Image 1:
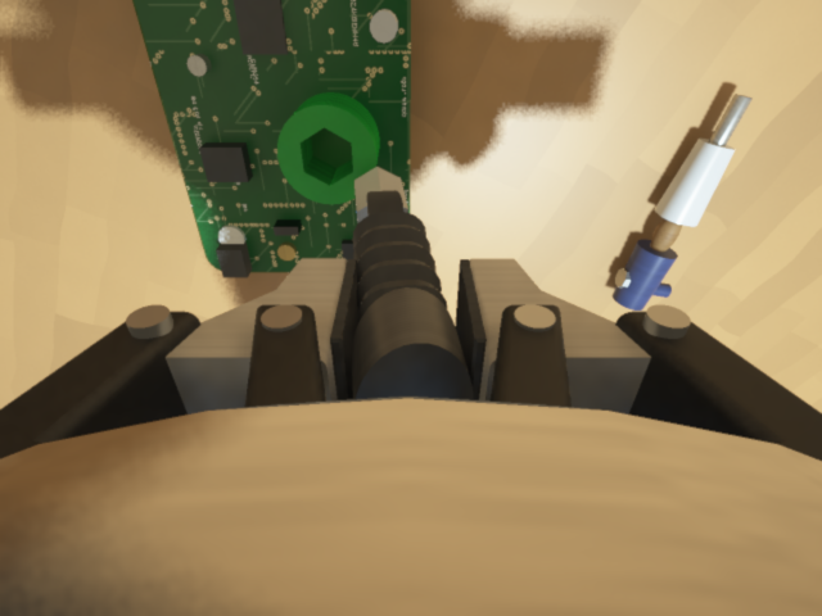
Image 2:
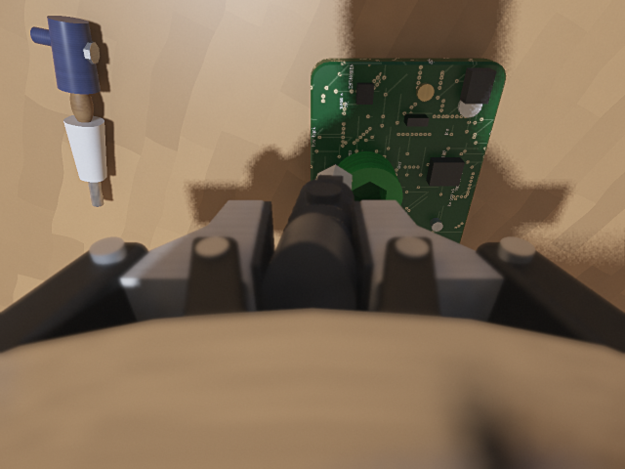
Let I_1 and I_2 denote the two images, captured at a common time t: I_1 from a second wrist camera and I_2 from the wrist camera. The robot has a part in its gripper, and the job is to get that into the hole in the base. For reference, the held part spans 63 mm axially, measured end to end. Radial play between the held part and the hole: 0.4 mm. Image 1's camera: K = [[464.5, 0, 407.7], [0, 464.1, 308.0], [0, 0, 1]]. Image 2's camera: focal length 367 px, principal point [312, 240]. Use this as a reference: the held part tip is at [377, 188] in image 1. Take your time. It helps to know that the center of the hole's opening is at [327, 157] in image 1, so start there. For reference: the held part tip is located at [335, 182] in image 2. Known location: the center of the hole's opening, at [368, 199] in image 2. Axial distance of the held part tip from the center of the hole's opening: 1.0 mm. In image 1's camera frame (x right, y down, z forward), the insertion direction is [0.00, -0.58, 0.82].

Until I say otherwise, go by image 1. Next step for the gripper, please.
Swing the part's back end 9° left and 4° to the near side, pivoting on its tip. Move the part 12.7 mm left and 2.7 mm to the near side. Then slide it straight in.
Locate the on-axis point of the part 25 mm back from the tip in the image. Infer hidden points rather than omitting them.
[387, 249]
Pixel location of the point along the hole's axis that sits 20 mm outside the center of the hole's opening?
[312, 190]
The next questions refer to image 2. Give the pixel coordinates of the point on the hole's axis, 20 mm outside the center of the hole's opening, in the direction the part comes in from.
[377, 234]
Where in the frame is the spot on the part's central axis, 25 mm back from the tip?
[328, 215]
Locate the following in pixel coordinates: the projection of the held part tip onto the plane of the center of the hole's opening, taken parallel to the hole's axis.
[334, 180]
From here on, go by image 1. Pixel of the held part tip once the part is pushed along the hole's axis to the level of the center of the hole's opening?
[377, 186]
